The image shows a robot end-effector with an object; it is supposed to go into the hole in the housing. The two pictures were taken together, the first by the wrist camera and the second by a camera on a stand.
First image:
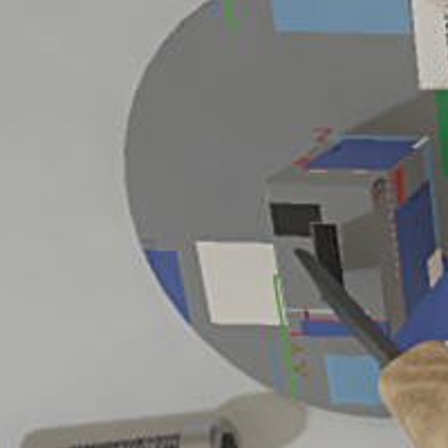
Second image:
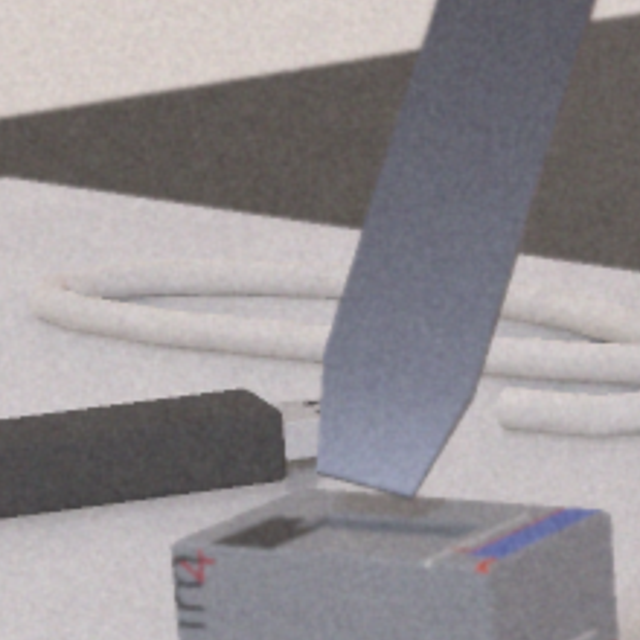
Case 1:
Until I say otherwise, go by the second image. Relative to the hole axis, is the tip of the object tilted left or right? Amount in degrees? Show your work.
Tip at [364, 485]
30 mm back along its center line: [492, 77]
If it were straight, that would be at [331, 35]
The difference has a component of 160.1 px right
At about 15.05 px/mm, that's 160.1 / 15.05 = 10.6 mm
Its rear end leans asin(10.6 / 30) = 21° that way, so its tip points left
So: Left, 21°

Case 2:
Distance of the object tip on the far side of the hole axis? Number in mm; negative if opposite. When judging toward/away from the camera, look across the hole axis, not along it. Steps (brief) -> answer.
The second image: tip at [364, 485], hole at [390, 524]
The first image: tip at [307, 266], hole at [329, 263]
Let g be the gap along the axis, d the offset away from the second image's camera, and s the offset to the right in the second image
s ≈ -1.6 mm
In the second image it looks 2.7 mm out along the axis: 0.97 g + 0.23 d = 2.7
In the first image it looks 2.6 mm out along the axis: 0.44 g - 0.89 d + 0.12 s = 2.6
Solving: g = 3.2 mm, d = -1.6 mm
So: -1.6

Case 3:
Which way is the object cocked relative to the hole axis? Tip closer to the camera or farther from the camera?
Closer

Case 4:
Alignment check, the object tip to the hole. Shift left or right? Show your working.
Tip at [364, 485], hole at [390, 524]
Gap along the axis ≈ 3.2 mm
Pushed straight in, it lands at [367, 531]
Its miss has a component of 23.5 px left
Scale that way ≈ 14.99 px/mm
Offset = 23.5 / 14.99 = 1.6 mm
So: Right

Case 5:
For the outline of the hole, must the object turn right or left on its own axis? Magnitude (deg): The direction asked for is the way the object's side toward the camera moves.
Left, 23°
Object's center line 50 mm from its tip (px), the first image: [428, 400]
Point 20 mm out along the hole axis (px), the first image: [281, 307]
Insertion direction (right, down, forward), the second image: [0.06, 0.97, 0.23]
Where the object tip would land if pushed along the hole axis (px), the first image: [314, 260]
